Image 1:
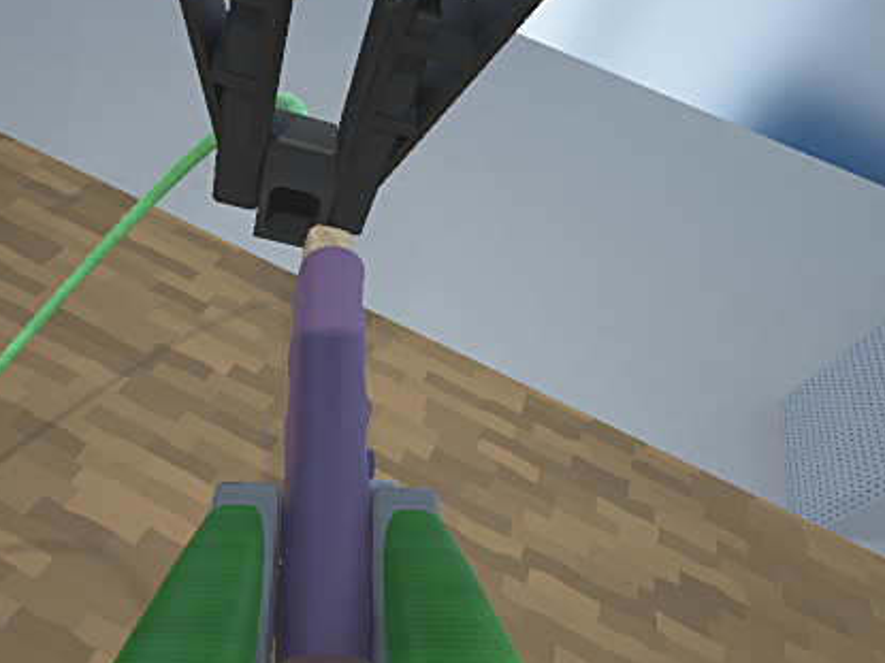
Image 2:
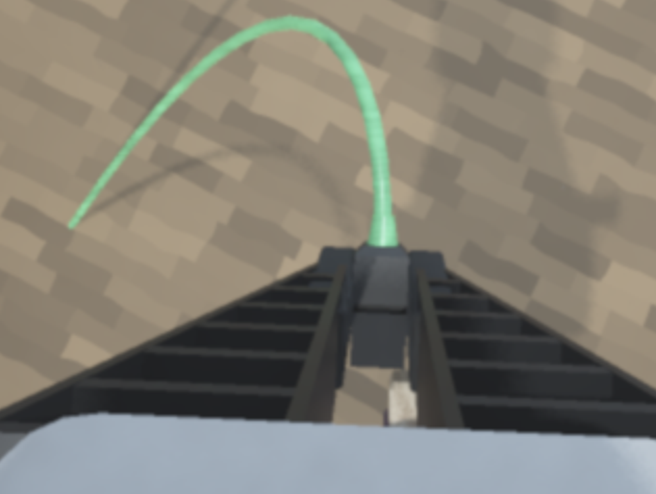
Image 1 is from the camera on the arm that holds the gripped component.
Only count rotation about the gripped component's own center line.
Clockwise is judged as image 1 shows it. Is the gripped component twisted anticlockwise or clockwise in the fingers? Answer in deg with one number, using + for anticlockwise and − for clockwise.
-14

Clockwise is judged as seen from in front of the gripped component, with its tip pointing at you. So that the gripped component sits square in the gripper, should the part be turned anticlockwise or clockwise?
Clockwise
